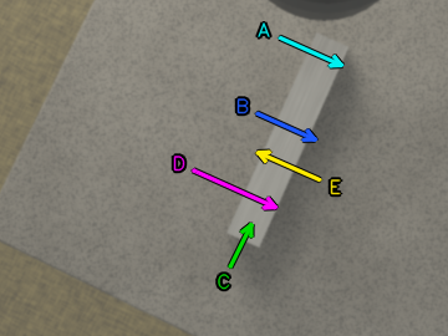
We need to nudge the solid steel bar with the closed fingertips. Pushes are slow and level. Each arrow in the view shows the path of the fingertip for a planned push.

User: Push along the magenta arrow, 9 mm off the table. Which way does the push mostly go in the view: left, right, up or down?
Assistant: right

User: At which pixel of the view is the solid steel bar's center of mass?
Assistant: (288, 138)

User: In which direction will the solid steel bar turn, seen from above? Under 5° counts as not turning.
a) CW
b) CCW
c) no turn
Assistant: b
